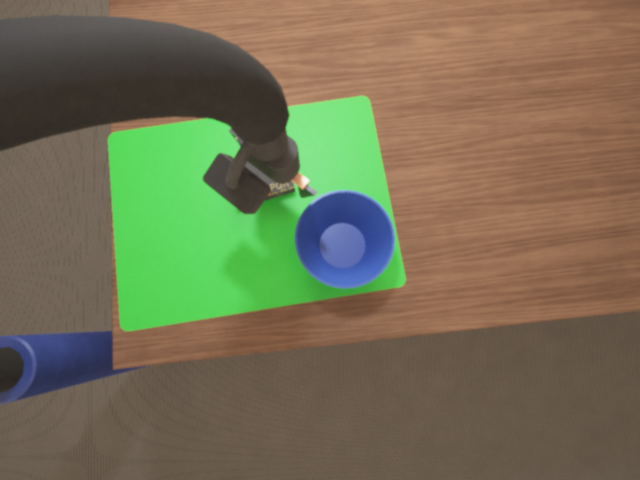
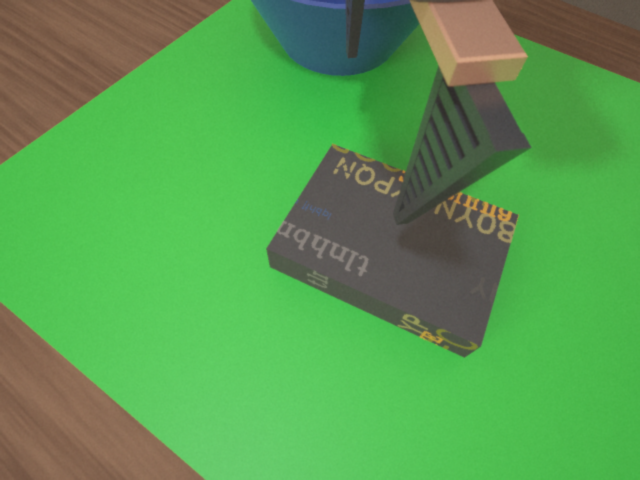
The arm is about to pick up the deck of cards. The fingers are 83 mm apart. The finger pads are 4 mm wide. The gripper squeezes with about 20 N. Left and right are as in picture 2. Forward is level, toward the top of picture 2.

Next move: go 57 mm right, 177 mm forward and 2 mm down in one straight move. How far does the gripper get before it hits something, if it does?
About 12 mm
